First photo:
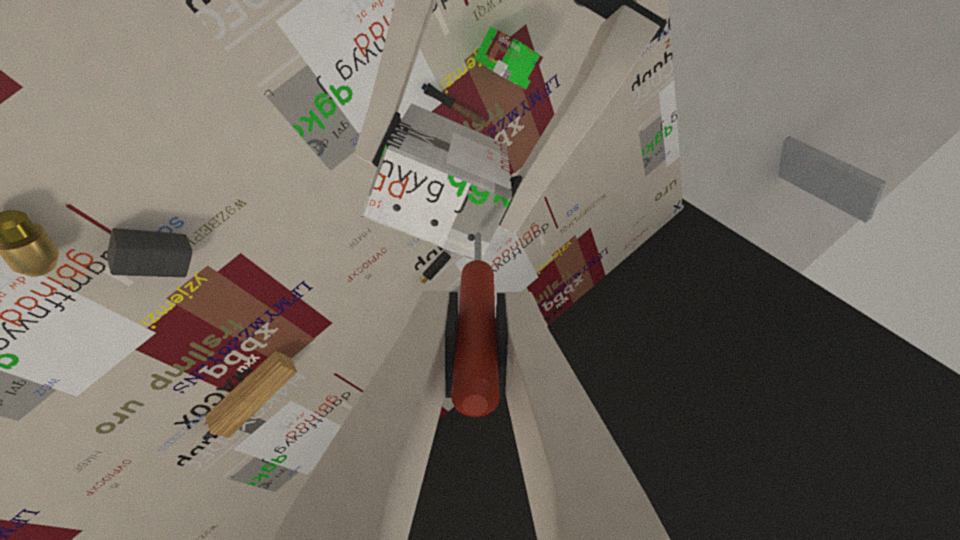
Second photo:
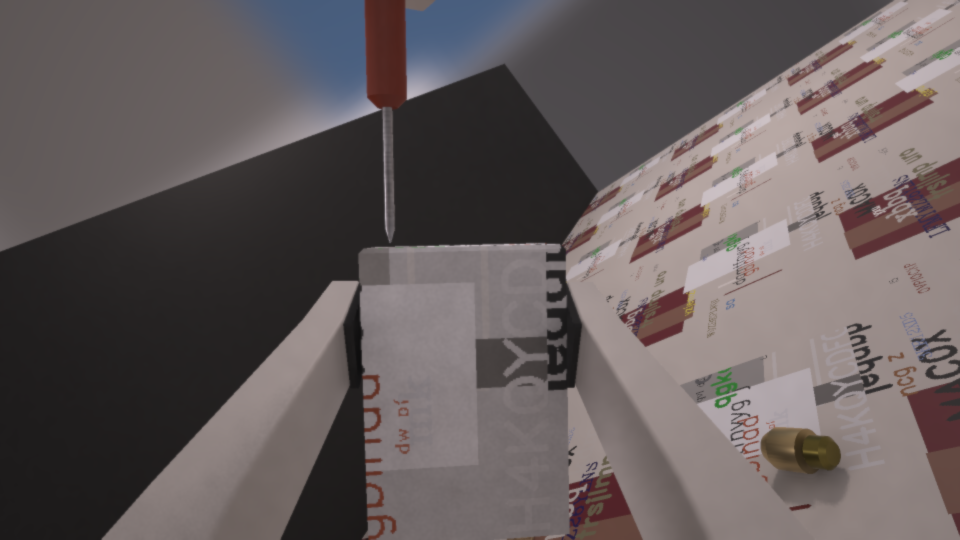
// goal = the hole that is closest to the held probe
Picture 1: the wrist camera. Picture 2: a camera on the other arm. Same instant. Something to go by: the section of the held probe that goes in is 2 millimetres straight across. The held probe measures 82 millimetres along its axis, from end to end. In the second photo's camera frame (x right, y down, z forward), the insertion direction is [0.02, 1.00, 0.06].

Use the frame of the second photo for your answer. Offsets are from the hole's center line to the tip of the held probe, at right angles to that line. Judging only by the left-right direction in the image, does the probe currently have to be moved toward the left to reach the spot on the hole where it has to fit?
No
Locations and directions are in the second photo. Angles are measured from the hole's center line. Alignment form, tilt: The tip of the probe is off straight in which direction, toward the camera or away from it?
The tip is off straight by 3° away from the camera.
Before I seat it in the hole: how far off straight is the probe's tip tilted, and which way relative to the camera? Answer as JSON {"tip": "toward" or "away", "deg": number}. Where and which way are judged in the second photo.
{"tip": "away", "deg": 3}
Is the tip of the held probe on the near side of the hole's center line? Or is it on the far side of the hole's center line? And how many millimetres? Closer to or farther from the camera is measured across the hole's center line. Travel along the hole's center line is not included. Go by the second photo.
2.9 mm to the near side
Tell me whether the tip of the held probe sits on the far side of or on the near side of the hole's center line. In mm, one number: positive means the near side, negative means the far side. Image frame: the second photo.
+2.9
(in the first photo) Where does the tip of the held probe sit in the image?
(478, 232)
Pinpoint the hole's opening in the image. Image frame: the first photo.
(471, 237)
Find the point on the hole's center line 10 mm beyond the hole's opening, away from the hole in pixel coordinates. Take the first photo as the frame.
(470, 251)
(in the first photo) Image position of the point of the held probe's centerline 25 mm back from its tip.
(477, 265)
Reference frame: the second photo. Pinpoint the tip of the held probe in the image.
(390, 242)
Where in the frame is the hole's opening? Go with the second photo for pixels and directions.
(396, 247)
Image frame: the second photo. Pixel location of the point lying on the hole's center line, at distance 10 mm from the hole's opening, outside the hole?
(395, 201)
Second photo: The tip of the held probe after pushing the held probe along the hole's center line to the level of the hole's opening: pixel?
(390, 247)
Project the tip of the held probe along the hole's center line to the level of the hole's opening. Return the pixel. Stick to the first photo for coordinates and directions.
(478, 230)
